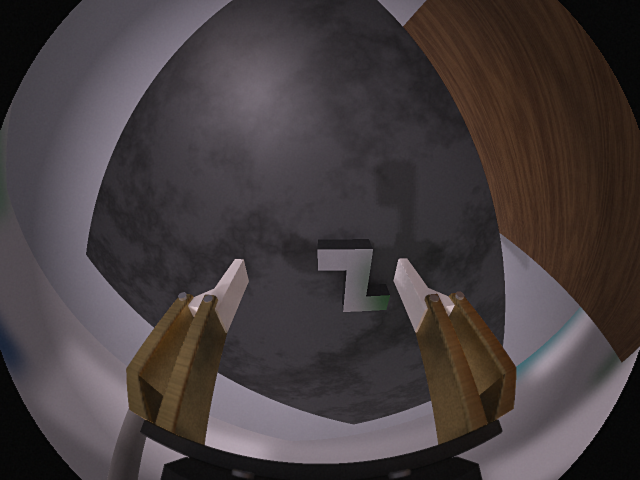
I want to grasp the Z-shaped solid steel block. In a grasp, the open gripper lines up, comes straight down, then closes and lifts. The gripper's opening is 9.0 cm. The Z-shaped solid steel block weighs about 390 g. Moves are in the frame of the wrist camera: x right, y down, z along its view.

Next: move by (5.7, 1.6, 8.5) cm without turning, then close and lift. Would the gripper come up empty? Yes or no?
No

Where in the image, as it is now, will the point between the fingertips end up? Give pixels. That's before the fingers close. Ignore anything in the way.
(376, 273)

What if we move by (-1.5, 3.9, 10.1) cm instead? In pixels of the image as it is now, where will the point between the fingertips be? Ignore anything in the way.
(306, 293)

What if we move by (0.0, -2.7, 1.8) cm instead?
(321, 227)
